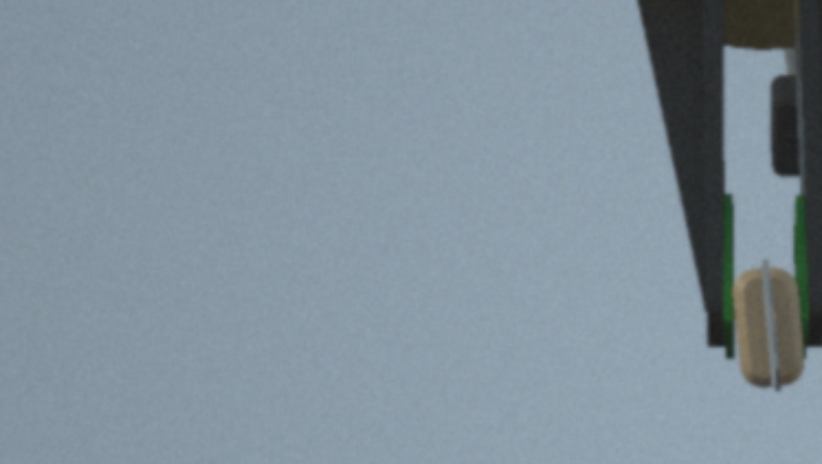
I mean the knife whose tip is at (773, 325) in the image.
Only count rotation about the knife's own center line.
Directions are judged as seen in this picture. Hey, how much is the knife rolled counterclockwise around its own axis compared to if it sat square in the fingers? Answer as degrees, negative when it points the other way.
5
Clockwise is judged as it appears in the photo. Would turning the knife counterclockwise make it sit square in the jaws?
No
